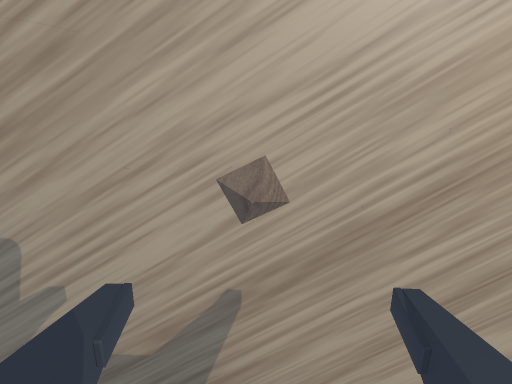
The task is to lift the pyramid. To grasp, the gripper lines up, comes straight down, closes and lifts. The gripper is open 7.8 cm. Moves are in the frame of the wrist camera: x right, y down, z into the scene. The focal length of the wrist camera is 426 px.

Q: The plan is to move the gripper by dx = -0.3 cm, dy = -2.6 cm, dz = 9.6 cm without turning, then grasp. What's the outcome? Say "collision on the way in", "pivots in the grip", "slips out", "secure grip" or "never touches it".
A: slips out

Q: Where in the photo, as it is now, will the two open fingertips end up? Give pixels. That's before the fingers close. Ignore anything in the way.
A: (179, 201) and (326, 203)

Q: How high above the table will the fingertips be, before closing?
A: 0.9 cm
